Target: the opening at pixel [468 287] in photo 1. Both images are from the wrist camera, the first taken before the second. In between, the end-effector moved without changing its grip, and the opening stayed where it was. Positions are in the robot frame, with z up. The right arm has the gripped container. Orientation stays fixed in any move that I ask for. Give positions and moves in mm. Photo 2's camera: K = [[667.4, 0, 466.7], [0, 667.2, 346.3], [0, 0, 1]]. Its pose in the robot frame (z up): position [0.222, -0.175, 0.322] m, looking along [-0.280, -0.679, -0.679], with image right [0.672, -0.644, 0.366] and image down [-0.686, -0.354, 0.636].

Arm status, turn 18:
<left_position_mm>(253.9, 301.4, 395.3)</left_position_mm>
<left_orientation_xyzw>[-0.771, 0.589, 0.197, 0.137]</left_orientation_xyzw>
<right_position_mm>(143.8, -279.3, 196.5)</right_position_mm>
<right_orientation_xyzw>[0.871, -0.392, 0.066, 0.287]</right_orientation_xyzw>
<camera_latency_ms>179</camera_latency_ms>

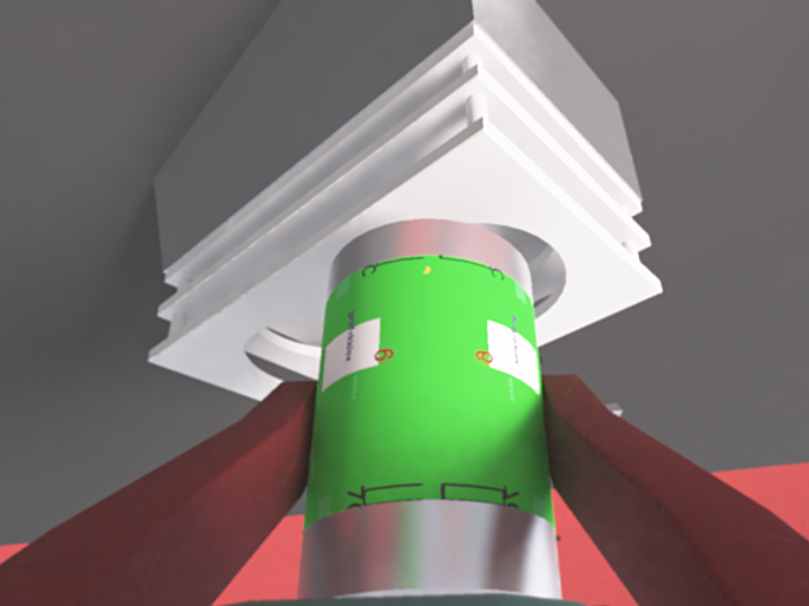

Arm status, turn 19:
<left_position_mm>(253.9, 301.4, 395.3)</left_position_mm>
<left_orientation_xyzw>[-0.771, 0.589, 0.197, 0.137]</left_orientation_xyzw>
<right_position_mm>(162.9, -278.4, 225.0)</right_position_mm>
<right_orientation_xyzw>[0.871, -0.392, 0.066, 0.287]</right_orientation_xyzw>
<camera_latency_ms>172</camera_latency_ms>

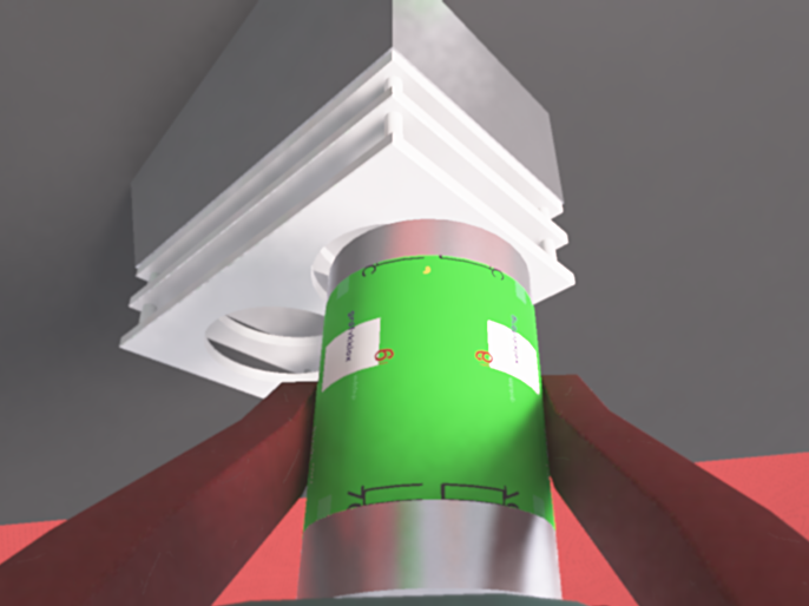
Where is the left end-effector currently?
(253.9, 301.4, 395.3)
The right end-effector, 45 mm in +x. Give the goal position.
(207.9, -278.4, 225.0)
